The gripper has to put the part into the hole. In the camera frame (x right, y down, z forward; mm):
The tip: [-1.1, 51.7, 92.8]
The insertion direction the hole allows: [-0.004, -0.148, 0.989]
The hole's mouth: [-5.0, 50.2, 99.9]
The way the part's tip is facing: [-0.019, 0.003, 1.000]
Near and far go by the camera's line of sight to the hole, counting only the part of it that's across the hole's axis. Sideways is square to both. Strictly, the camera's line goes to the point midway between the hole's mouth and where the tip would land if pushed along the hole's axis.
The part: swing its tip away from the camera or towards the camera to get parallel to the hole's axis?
towards
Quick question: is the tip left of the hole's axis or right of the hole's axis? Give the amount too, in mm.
right, 3.9 mm
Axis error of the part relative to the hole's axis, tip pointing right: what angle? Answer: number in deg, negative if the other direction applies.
0
